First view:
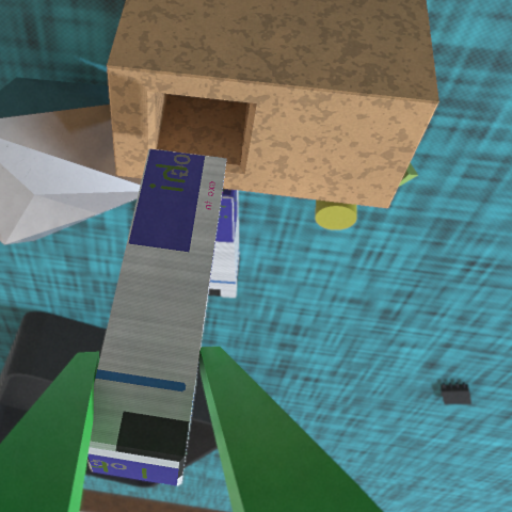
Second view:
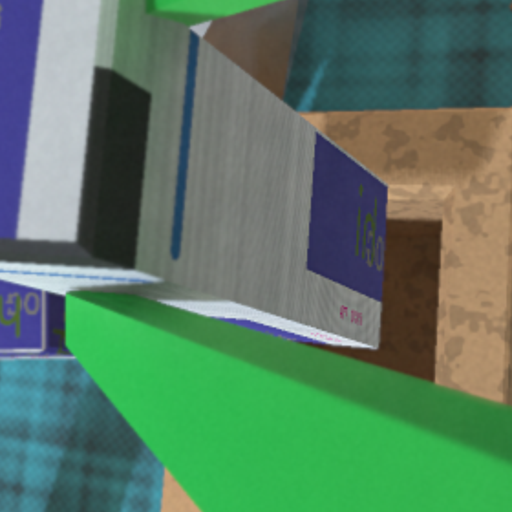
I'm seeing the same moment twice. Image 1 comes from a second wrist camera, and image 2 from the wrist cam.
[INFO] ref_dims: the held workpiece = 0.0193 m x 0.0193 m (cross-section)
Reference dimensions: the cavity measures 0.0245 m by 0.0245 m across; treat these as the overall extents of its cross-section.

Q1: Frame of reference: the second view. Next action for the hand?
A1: It's lined up and straight, so guide it straight in.
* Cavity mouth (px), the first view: [199, 135]
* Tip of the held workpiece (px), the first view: [186, 175]
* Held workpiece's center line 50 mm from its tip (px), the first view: [154, 354]
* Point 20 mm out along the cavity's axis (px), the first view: [189, 193]
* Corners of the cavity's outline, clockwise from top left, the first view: [153, 96], [249, 107], [239, 169], [154, 159]
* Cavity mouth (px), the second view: [336, 287]
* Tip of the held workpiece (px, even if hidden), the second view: [302, 262]
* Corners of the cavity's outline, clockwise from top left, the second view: [252, 194], [440, 198], [431, 392], [238, 371]
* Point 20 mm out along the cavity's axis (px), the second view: [287, 268]
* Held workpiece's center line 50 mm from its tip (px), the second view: [124, 180]
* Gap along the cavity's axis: 14.5 mm
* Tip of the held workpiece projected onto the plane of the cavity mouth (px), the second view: [336, 276]
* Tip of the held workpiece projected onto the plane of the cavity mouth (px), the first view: [193, 134]
